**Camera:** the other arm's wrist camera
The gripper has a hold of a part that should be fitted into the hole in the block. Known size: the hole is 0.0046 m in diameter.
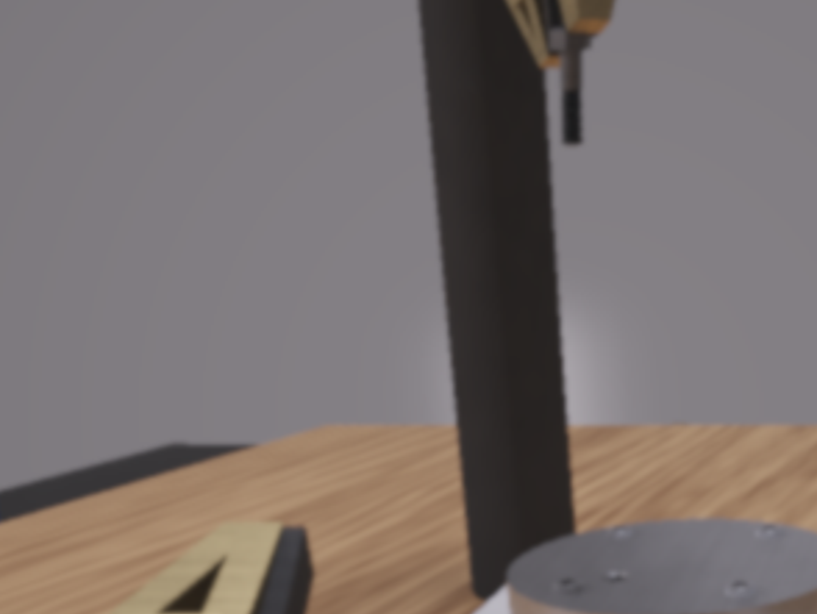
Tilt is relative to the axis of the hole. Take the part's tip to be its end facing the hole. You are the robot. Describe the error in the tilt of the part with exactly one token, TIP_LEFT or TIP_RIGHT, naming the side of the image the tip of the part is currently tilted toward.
TIP_LEFT
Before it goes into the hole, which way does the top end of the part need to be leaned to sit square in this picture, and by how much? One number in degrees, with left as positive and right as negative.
4°
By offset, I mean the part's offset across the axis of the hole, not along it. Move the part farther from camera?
No
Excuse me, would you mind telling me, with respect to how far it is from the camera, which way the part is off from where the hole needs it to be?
Too far from the camera
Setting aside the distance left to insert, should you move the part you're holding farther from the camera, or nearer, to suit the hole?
Nearer
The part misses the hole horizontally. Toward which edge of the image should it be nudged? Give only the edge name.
right
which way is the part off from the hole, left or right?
left
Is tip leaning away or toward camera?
away
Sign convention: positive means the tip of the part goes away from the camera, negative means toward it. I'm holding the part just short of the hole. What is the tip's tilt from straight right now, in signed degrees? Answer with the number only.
12
